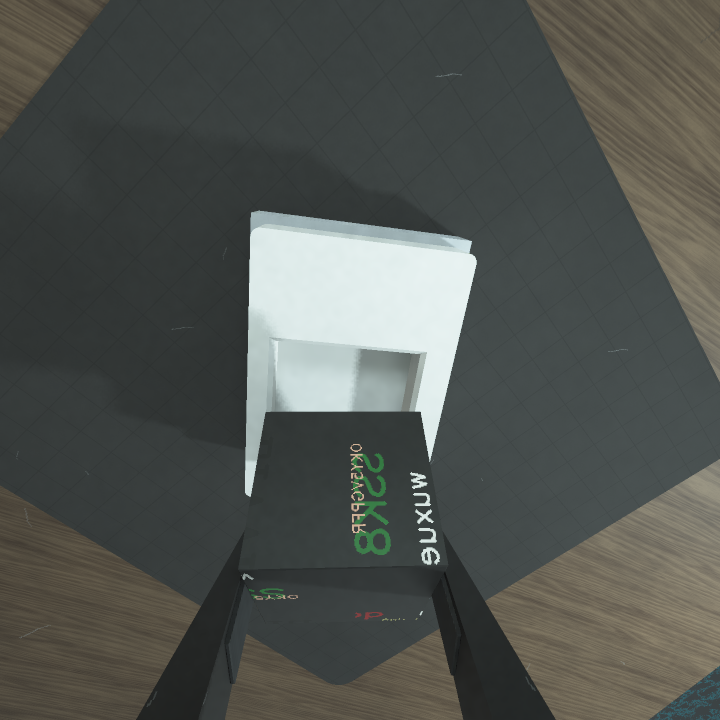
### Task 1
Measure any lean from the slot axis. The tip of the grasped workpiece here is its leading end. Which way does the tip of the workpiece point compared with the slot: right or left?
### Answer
Right
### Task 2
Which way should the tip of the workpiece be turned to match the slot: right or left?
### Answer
Left
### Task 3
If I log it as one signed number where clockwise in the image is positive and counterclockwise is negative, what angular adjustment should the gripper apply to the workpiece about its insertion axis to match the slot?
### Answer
6°
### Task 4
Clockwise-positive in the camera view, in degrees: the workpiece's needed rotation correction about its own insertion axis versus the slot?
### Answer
6°
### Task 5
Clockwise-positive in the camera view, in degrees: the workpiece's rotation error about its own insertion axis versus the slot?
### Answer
-6°
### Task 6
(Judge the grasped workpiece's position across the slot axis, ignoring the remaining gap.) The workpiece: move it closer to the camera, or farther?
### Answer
Closer
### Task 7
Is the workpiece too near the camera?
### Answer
No
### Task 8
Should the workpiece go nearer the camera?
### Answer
Yes
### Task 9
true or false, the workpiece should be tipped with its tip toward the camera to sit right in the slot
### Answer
false
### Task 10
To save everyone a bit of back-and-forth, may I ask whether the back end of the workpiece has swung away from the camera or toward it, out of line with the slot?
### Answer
Away
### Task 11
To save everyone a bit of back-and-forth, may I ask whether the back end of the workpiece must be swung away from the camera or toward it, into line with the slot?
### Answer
Toward
